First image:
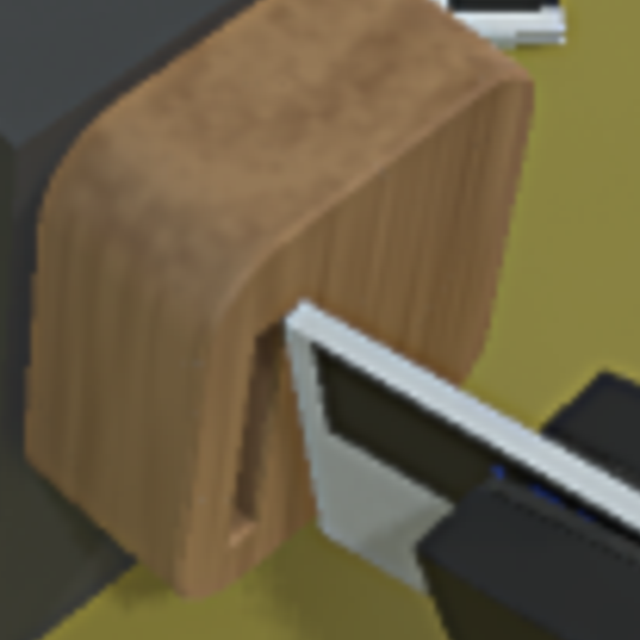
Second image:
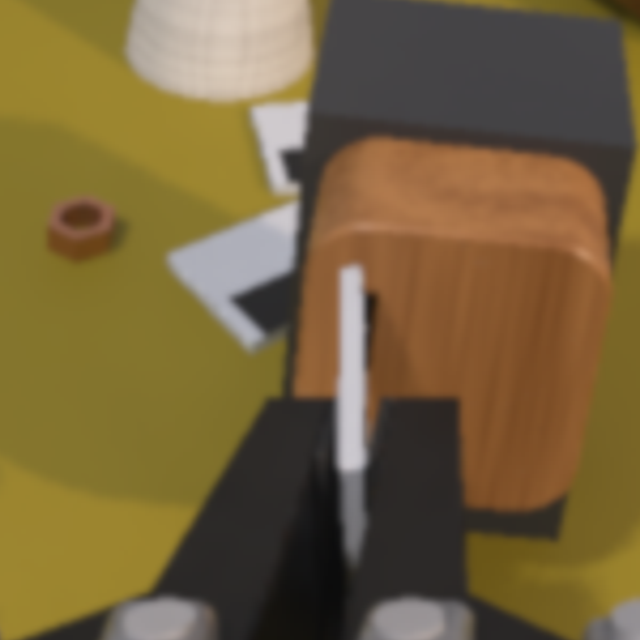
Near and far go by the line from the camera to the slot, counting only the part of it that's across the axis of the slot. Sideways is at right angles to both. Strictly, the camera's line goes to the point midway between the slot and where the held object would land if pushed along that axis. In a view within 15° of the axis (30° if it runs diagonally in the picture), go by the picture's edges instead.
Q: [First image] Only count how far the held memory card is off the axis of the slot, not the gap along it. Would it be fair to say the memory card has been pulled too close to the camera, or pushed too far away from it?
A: pulled

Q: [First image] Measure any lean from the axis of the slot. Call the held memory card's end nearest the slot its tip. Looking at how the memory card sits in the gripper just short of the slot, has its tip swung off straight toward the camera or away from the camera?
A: Its tip has swung 5° away from the camera.

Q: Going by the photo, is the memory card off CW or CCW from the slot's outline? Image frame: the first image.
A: It's off 8° CCW.

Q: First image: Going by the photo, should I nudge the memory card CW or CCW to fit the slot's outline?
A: Nudge it 8° CW.

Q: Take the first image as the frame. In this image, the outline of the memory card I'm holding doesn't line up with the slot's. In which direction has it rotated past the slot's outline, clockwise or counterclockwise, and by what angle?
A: Counterclockwise, 8°.

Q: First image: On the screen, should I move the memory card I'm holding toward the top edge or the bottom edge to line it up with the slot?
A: bottom

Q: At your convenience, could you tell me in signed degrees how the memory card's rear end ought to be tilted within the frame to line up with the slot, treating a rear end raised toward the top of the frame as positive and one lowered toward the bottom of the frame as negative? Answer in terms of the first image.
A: -9°
